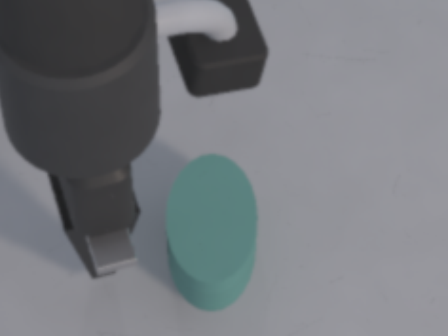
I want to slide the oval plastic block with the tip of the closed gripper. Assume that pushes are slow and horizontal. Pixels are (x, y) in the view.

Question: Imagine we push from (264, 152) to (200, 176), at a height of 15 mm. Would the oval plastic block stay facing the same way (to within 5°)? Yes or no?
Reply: No
